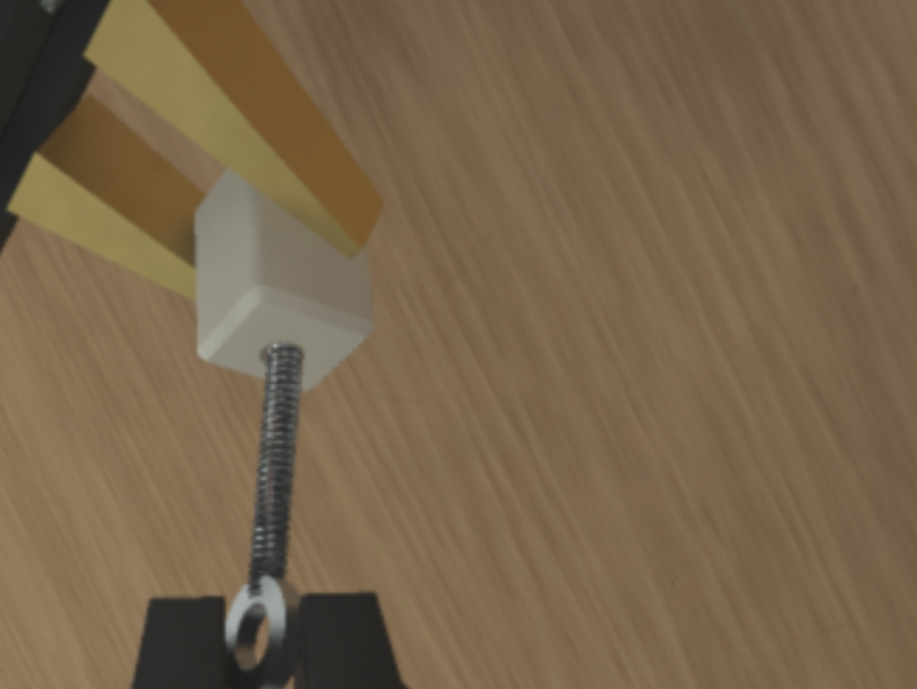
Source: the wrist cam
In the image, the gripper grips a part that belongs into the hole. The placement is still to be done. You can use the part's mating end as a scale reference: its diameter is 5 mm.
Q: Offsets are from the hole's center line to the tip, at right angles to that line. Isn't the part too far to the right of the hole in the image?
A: Yes
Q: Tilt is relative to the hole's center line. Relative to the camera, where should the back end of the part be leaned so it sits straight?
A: Toward the camera
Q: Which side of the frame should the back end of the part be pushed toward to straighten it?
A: Right
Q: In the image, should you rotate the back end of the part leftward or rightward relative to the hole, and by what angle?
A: Rightward, 7°
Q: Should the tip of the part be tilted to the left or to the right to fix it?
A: The tip should be tilted to the left.
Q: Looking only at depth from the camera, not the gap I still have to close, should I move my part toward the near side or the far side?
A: Toward the far side.
